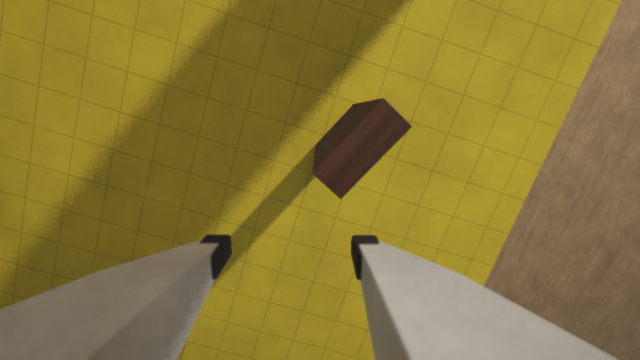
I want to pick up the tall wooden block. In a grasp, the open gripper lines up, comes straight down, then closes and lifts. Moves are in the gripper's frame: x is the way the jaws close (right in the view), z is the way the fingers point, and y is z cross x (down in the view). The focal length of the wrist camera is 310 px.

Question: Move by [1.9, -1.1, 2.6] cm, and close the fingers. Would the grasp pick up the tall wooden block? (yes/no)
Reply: no

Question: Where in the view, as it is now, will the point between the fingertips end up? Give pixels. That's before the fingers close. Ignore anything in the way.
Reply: [339, 197]
